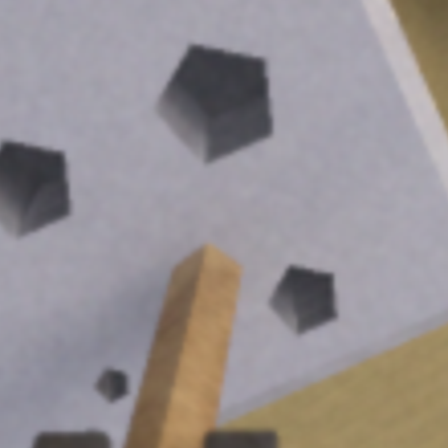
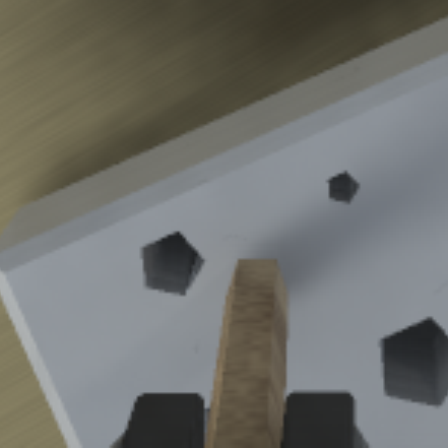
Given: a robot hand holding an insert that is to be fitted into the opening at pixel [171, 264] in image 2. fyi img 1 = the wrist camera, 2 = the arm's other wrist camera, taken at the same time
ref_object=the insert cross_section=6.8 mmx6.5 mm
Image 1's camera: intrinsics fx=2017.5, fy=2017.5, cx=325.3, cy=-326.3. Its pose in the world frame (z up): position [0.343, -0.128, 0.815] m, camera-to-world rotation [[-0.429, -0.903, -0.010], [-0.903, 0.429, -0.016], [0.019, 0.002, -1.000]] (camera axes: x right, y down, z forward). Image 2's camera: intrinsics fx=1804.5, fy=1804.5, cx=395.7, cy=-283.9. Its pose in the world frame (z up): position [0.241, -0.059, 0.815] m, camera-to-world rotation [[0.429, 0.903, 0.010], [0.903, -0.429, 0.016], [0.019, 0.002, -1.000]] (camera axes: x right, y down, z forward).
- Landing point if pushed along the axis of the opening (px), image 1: x=208, y=277
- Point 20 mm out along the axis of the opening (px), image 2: x=149, y=327
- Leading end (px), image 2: x=257, y=285

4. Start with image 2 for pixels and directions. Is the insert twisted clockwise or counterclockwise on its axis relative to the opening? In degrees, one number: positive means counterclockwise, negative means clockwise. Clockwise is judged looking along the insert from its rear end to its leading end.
-23.7
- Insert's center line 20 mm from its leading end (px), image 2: x=251, y=346
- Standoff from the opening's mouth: 0.3 mm
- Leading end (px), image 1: x=208, y=277
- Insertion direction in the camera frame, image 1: [-0.02, 0.00, 1.00]
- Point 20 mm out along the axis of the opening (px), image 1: x=306, y=370
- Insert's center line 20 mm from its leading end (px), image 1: x=192, y=350
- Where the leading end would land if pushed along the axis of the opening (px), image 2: x=257, y=284
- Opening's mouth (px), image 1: x=304, y=299

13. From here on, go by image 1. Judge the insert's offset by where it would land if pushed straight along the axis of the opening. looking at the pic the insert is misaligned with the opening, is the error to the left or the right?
to the left

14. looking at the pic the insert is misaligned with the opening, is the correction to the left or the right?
to the right

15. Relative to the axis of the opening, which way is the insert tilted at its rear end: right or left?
Left

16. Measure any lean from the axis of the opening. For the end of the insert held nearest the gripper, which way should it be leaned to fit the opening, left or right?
right

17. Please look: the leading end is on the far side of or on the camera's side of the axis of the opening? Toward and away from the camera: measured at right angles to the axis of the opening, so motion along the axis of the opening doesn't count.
Camera's side
